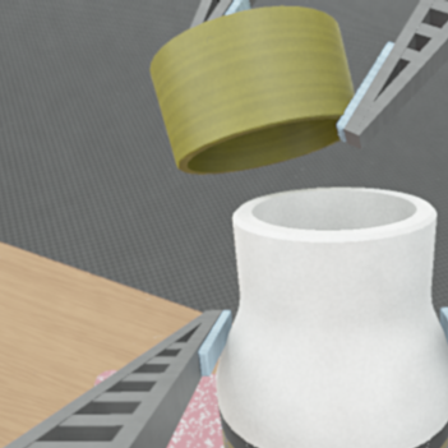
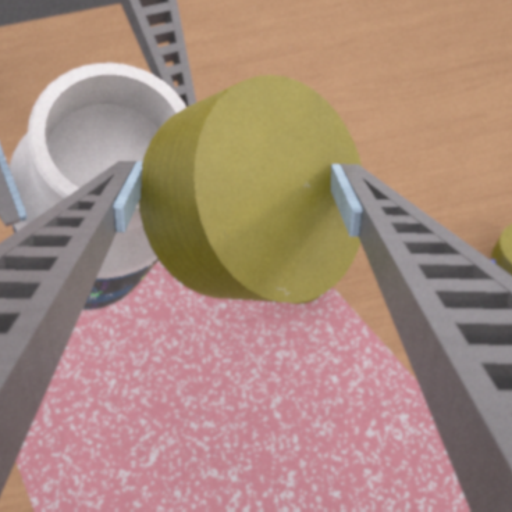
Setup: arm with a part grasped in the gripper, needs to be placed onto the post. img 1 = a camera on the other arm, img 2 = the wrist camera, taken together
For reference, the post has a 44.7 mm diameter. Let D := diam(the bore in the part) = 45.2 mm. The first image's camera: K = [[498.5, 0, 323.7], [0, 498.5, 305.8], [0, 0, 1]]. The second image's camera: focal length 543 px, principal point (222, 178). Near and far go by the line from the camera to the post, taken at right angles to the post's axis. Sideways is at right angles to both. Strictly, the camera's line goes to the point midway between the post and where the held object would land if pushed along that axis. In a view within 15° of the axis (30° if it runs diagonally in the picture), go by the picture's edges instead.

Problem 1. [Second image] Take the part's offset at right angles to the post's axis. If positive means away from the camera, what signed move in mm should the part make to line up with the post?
+6.0 mm

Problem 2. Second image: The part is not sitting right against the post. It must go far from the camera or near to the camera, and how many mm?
Far from the camera, by 6.0 mm.

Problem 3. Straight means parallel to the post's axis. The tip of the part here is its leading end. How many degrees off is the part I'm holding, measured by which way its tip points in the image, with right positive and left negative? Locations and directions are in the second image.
-22°

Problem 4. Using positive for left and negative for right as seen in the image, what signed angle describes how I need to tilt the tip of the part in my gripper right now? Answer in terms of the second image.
-22°

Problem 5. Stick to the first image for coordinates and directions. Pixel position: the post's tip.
(334, 207)

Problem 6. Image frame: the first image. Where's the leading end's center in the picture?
(270, 148)

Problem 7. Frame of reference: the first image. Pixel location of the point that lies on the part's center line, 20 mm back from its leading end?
(251, 72)

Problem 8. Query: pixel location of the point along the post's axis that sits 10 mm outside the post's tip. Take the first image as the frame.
(333, 161)

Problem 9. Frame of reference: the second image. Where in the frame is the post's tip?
(116, 133)

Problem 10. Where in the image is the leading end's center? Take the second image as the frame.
(226, 198)

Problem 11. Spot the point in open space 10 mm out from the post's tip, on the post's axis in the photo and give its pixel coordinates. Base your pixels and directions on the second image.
(120, 117)

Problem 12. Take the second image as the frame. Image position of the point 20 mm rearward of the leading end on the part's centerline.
(278, 188)

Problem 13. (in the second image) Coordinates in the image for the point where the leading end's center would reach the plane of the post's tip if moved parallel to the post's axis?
(216, 209)

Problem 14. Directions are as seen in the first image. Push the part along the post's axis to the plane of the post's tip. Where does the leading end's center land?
(272, 183)
